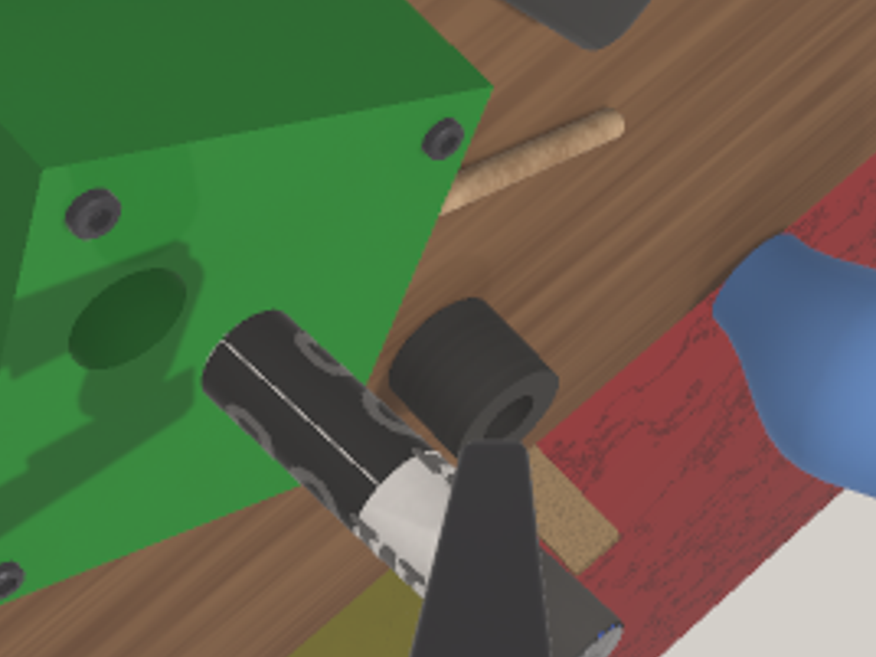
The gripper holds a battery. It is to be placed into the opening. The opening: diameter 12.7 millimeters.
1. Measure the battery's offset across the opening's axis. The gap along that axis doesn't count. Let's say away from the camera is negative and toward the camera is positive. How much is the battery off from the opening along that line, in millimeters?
+1.2 mm
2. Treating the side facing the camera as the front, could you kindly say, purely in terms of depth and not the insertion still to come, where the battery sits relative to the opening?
In front of it
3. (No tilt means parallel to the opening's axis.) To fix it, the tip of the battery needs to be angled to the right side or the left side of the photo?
It needs to be angled to the right side.
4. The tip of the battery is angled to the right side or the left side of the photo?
It is angled to the left side.
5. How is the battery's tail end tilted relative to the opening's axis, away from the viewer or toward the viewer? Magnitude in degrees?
away, 2°
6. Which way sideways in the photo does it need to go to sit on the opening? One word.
left
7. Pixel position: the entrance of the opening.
(128, 319)
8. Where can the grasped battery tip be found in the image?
(243, 351)
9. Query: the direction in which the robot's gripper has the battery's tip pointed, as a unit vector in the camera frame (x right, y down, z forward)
[-0.74, -0.65, 0.18]
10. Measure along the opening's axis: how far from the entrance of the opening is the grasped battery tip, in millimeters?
10.8 mm
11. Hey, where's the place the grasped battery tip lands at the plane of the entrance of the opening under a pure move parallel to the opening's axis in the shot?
(172, 274)
